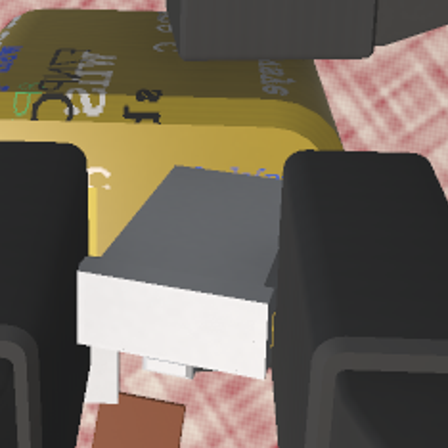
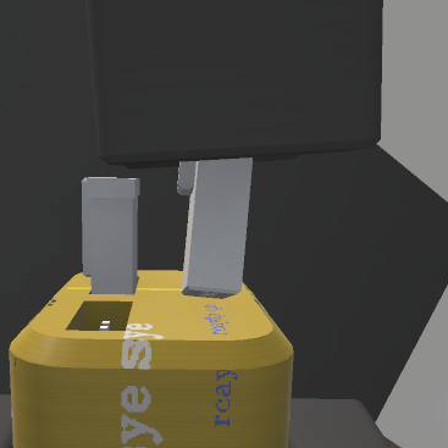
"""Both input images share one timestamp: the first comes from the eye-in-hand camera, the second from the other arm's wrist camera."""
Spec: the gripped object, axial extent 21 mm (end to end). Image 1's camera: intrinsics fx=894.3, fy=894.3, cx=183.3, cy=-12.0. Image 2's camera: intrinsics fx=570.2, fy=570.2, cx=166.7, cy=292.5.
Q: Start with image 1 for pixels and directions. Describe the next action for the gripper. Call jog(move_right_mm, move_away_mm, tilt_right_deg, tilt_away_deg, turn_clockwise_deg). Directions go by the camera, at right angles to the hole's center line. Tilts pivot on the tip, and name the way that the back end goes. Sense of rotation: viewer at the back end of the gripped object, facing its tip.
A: jog(-1.2, 9.7, 14, 6, 0)
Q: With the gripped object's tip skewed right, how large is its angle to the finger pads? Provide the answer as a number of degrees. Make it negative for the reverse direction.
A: 14.3
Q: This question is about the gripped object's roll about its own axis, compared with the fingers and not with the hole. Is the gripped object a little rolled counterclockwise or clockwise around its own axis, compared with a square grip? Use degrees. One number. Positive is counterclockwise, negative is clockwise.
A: -0.6
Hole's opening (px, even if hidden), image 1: (229, 285)
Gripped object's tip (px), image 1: (238, 197)
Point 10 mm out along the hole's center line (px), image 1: (231, 359)
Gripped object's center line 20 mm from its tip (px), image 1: (169, 319)
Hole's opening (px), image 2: (102, 314)
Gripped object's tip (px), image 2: (207, 294)
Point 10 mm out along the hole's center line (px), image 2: (101, 205)
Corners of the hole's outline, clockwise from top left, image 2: (84, 300), (133, 301), (125, 331), (64, 330)
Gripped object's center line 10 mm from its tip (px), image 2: (217, 187)
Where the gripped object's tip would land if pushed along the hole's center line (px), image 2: (207, 316)
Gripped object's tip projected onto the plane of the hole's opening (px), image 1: (237, 186)
